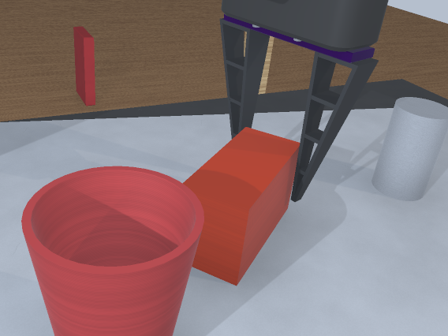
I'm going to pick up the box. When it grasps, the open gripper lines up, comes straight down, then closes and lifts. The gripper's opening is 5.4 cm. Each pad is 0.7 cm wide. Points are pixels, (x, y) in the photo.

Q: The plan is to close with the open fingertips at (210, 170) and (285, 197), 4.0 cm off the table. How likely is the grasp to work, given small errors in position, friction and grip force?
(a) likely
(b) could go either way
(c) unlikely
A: a
